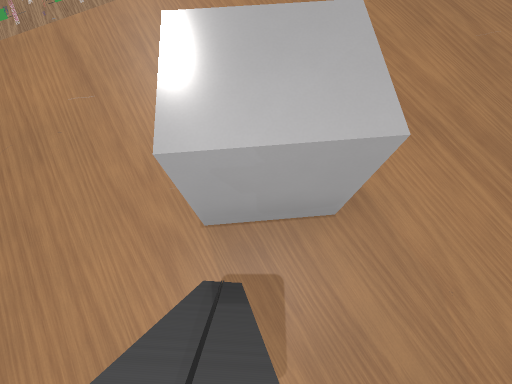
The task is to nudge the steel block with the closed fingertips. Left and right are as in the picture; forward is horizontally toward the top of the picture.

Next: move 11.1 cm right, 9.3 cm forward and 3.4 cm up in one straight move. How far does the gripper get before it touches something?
About 5.8 cm
